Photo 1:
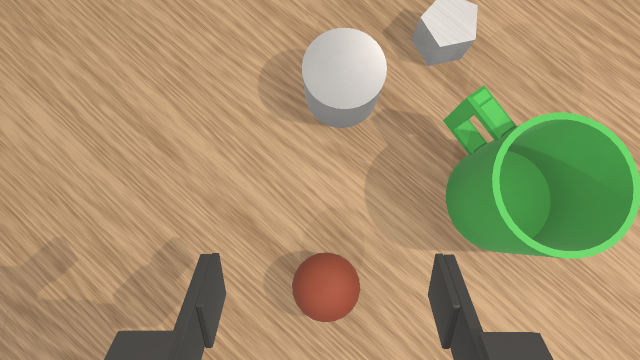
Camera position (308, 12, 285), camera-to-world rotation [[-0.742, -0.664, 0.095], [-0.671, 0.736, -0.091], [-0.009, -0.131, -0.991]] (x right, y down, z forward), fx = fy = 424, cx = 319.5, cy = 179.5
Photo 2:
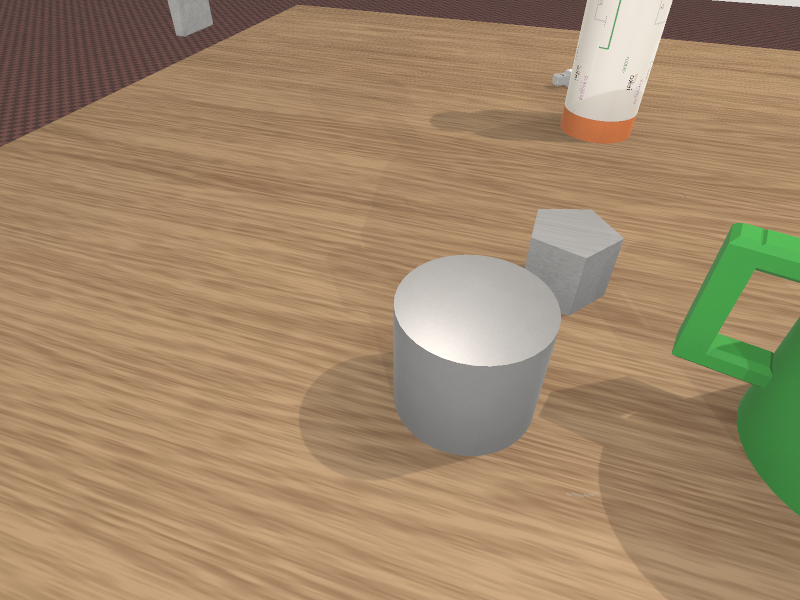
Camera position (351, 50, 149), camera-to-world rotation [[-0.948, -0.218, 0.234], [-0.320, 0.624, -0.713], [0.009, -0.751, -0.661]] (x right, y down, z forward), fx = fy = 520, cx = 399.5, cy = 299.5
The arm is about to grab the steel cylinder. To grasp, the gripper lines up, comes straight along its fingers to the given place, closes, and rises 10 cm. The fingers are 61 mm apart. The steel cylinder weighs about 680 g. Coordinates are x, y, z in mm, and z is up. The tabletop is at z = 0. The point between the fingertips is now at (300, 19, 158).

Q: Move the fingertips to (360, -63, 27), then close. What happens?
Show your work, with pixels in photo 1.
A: Open fingertips: (293, 92) and (390, 92)
Their height above the table: 27 mm
Way in: clear.
The fingers overlap it by 23 mm from their tips.
Width at the pads: 49 mm
Once gripped, the pads press on it about 5° from head-on.
Weight: about 680 g
Center of mass: (342, 81)
The pads can hold that.
Answer: It's held firmly, and lifts cleanly.
